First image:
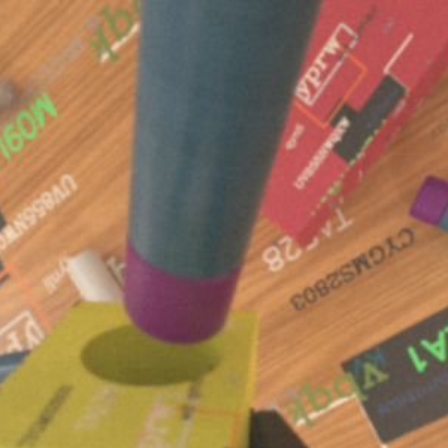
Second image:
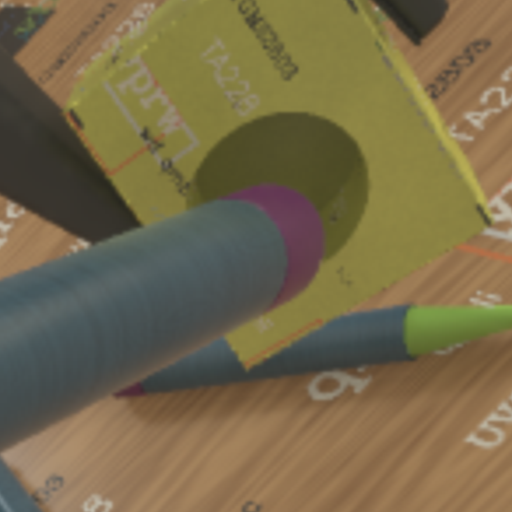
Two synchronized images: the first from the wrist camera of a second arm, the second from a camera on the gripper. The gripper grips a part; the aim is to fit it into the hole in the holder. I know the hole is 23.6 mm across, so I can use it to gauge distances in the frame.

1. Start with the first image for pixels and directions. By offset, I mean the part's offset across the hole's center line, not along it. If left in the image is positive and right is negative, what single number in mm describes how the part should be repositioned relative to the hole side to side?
+3.9 mm

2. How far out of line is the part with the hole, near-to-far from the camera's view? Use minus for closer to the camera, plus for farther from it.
+2.3 mm

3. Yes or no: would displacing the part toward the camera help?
Yes

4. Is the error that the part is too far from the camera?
Yes

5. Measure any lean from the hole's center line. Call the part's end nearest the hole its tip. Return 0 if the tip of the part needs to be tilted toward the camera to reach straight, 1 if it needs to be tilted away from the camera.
0

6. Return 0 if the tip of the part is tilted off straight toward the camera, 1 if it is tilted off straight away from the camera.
1

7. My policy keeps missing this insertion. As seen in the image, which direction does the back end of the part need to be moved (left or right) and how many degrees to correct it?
Left, 9 degrees

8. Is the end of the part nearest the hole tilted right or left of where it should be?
left
